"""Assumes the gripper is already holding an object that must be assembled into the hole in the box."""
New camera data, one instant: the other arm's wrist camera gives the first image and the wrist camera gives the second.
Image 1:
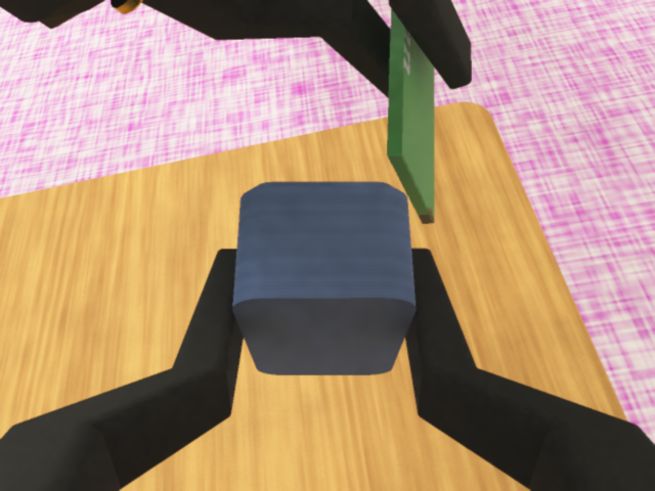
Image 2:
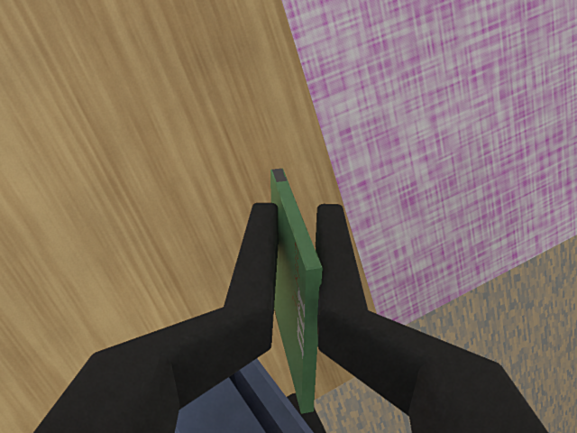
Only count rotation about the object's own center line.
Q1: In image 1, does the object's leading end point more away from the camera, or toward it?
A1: Toward
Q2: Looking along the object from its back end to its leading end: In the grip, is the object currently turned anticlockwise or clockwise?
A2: Anticlockwise
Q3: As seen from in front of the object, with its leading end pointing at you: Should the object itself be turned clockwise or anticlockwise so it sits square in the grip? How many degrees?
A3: 14 degrees anticlockwise
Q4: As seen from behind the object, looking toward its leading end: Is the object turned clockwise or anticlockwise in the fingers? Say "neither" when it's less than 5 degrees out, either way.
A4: Anticlockwise
